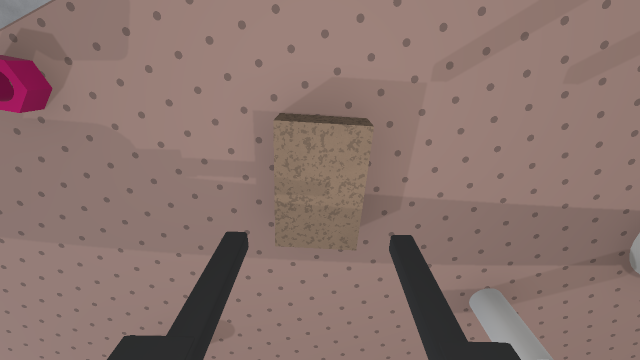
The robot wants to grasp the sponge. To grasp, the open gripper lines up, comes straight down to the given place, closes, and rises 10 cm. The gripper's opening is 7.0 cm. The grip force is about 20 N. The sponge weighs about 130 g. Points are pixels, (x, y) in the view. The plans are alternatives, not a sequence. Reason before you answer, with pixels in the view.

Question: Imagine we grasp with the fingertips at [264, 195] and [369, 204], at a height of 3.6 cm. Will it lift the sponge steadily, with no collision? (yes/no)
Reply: Way in: clear.
Between the pads: nothing. They close 0.9 cm short of it.
Answer: no

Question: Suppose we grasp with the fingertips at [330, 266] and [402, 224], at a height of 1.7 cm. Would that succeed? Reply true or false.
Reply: Way in: clear.
Between the pads: nothing. They close 0.3 cm to the side of it.
Answer: false

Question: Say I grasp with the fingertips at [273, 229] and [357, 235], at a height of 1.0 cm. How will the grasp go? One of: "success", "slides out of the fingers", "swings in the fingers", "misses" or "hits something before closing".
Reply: Way in: clear.
The fingers overlap it by 1.7 cm from their tips.
Width at the pads: 6.2 cm
Once gripped, the pads press on it head-on.
Weight: about 130 g
Center of mass: [319, 184], 4.7 cm horizontally from the middle of where it's gripped
The pads can hold that.
Answer: success

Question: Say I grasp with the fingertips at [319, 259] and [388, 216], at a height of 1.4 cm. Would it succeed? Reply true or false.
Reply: Way in: clear.
The fingers overlap it by 1.4 cm from their tips.
They meet a corner or a slope.
That's too steep for friction to hold.
Answer: false

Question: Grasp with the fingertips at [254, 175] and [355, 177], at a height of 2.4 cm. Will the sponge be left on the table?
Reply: Way in: a finger hits the sponge at [358, 174].
Answer: Yes.
